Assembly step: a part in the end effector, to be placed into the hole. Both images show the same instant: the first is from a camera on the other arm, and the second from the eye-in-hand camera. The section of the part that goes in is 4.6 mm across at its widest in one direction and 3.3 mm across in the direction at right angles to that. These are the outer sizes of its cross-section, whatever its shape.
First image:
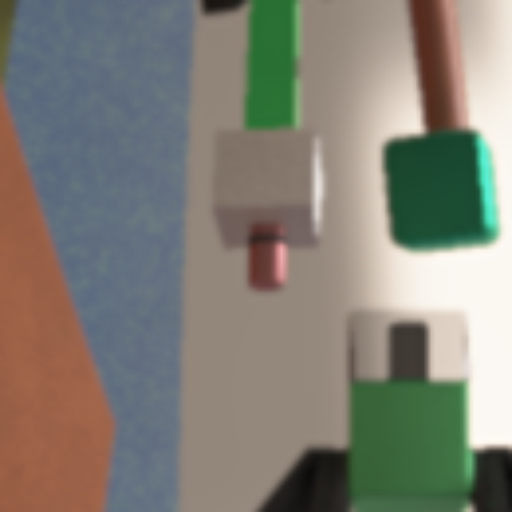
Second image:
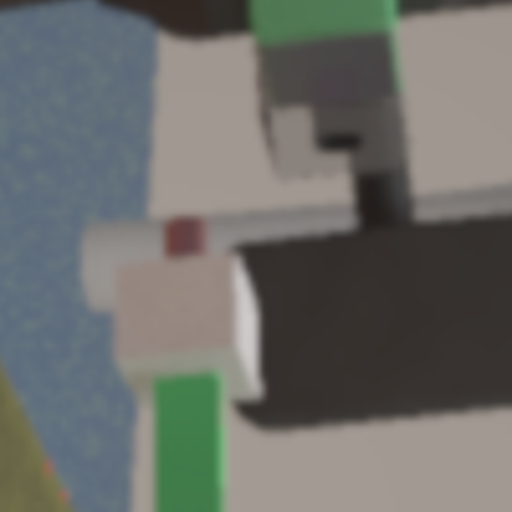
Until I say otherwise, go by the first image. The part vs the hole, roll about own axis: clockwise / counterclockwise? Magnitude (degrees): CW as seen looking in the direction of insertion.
Hard to tell from this view: somewhere between 15.0° clockwise and 35.0° counterclockwise. I'd look again from closer, or from another side.
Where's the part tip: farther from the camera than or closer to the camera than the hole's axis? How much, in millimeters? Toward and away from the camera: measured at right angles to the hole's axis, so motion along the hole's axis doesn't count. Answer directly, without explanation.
7 mm closer
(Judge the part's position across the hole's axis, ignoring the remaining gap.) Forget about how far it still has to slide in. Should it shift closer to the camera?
No
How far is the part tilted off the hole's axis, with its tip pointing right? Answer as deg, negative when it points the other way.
0.8
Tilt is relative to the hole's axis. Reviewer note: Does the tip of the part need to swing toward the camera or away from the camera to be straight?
The tip needs to swing 2.1° away from the camera.
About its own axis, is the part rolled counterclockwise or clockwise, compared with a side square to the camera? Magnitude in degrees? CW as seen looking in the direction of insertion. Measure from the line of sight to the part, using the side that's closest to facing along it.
Hard to tell from this view: probably between 16.0° clockwise and 34.0° counterclockwise. I'd look again from closer, or from another side.
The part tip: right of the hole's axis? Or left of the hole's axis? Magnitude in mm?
18 mm left
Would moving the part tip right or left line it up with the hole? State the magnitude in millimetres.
18 mm right
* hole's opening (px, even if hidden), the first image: x=409, y=326
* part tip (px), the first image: x=266, y=285
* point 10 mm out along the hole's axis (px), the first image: x=408, y=255
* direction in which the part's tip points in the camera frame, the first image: [0.02, 0.95, -0.31]
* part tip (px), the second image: x=185, y=222
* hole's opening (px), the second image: x=338, y=143
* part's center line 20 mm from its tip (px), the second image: x=188, y=387
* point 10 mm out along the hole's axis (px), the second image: x=346, y=226
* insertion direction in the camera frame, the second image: [-0.03, -0.95, 0.30]
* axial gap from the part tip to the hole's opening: 3 mm
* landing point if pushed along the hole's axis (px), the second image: x=184, y=202
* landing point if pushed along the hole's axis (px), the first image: x=265, y=305
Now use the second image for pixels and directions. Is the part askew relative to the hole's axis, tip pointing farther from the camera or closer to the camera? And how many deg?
1.9° farther
